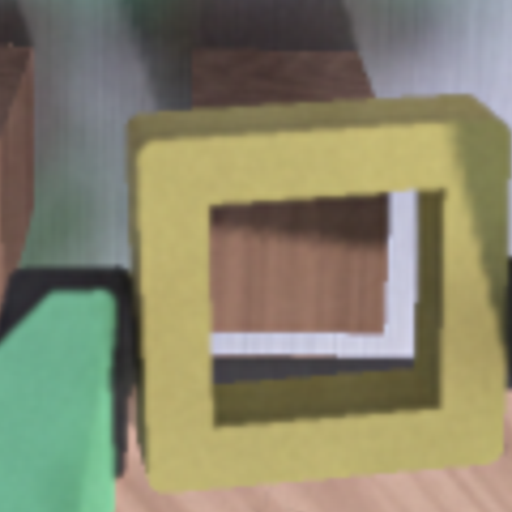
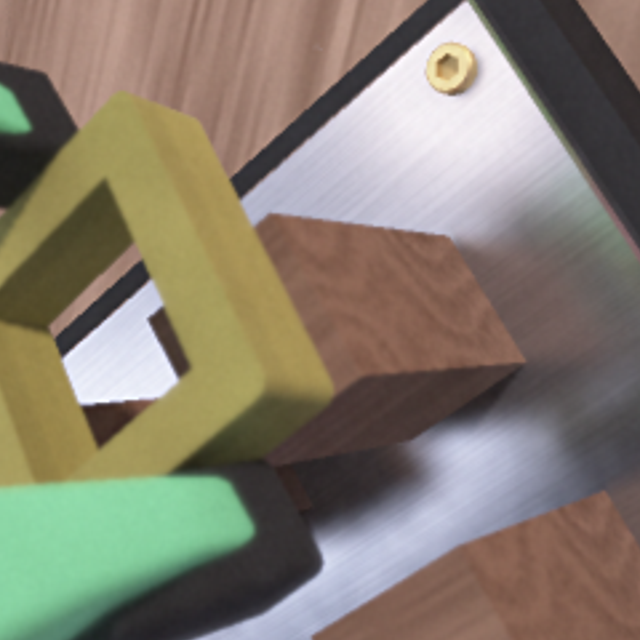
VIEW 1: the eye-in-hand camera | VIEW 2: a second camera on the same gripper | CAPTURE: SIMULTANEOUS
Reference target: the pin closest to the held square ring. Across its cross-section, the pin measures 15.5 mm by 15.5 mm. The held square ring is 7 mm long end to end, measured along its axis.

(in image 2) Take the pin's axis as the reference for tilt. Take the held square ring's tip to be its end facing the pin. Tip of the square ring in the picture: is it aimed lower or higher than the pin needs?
lower
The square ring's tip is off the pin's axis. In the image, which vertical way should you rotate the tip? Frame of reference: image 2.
Up
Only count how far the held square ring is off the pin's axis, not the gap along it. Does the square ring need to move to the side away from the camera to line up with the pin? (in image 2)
No
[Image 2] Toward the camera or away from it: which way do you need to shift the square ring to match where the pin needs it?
Toward
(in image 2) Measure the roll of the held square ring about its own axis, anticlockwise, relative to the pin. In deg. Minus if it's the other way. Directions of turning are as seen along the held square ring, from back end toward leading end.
2
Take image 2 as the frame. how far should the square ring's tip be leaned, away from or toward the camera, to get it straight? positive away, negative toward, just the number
+4°
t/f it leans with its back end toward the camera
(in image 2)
false
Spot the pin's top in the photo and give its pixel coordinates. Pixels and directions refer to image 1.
[289, 239]
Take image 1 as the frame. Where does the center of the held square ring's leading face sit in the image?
[305, 272]
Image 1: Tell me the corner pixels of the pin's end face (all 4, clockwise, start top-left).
[192, 142], [393, 145], [384, 334], [188, 331]
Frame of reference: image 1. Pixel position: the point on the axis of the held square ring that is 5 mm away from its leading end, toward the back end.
[320, 296]
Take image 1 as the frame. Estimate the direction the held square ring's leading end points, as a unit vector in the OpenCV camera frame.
[-0.16, -0.29, 0.94]
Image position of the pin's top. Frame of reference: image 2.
[248, 345]
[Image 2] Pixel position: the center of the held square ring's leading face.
[148, 350]
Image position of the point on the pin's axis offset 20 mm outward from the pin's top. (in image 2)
[75, 351]
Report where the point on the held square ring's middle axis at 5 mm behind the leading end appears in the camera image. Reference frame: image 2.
[99, 343]
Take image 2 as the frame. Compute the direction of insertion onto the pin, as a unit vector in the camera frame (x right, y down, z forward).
[0.53, -0.02, 0.85]
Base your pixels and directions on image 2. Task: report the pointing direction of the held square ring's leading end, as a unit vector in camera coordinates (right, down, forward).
[0.59, 0.11, 0.80]
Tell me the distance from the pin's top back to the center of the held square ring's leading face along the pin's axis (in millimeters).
10.9
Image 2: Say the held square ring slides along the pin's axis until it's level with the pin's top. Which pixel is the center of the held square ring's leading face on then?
[235, 347]
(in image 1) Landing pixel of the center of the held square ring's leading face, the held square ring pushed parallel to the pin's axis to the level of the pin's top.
[297, 226]
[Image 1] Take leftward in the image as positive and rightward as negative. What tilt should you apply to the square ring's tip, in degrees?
-8°
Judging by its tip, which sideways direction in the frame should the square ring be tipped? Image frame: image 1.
Right
